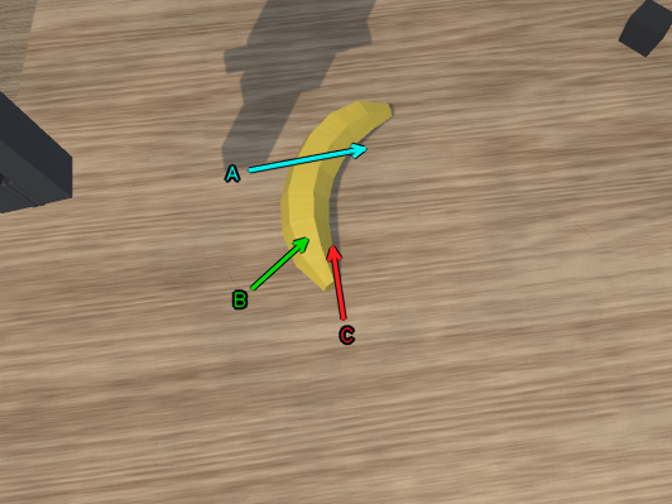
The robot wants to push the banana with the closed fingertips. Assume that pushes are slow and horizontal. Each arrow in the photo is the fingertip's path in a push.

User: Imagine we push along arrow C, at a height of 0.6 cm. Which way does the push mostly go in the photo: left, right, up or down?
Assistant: up

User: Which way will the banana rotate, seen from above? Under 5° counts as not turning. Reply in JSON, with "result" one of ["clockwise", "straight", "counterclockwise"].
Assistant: {"result": "straight"}
